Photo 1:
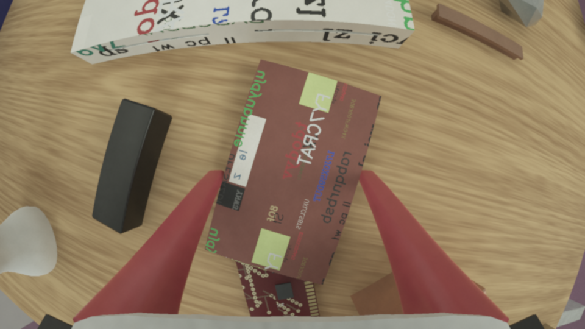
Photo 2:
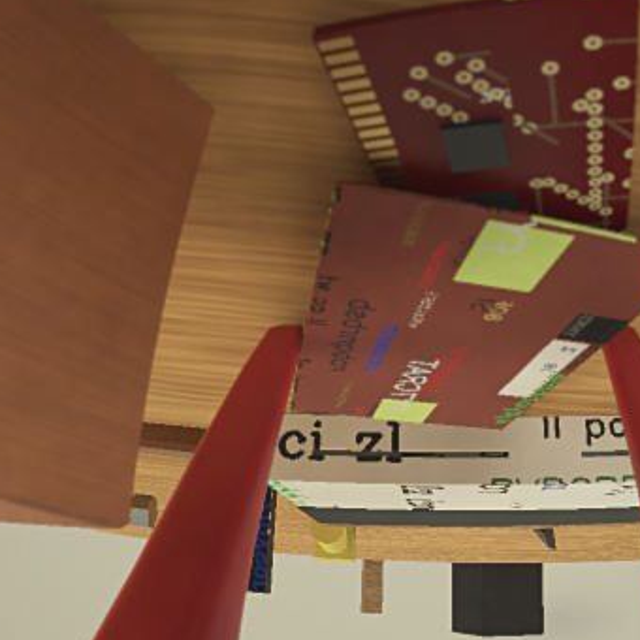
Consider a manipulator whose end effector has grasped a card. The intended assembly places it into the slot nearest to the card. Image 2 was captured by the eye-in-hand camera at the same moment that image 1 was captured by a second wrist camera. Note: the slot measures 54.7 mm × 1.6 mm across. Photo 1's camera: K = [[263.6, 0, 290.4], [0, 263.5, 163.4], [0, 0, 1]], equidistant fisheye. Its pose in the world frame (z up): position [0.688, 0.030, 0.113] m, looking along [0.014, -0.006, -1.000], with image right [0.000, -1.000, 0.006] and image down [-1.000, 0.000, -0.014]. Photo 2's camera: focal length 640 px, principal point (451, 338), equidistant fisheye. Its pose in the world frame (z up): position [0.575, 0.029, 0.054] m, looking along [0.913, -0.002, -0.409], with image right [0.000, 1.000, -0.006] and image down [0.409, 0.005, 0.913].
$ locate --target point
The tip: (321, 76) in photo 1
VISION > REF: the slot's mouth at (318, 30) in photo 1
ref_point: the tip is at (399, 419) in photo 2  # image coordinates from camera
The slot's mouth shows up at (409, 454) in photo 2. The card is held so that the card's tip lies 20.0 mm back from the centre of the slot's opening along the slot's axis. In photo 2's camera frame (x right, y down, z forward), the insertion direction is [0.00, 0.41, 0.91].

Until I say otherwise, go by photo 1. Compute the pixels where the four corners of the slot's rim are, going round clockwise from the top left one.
(255, 30), (378, 34), (376, 35), (256, 31)

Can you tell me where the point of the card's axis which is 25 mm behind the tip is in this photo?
(305, 132)

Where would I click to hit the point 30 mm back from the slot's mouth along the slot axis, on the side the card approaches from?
(320, 96)

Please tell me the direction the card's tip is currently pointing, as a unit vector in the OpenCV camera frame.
[0.29, -0.96, -0.01]

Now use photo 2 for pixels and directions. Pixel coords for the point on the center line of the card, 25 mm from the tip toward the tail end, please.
(424, 383)

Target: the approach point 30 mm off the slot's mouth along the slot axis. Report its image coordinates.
(401, 423)

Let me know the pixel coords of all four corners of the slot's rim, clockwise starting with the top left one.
(314, 449), (506, 451), (506, 457), (314, 454)

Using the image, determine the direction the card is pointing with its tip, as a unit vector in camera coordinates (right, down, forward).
[-0.29, 0.41, 0.86]

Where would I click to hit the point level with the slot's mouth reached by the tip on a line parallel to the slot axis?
(404, 440)

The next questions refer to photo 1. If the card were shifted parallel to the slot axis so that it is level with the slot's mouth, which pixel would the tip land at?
(320, 35)

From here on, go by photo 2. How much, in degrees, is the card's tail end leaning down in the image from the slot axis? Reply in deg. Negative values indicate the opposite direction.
-1.5

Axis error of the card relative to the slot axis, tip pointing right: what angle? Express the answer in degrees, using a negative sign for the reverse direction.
-16.8

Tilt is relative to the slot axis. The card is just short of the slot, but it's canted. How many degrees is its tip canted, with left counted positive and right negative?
+16.8°

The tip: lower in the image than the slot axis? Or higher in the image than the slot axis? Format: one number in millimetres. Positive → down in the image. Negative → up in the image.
-4.0

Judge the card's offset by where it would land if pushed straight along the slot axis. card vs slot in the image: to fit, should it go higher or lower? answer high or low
low
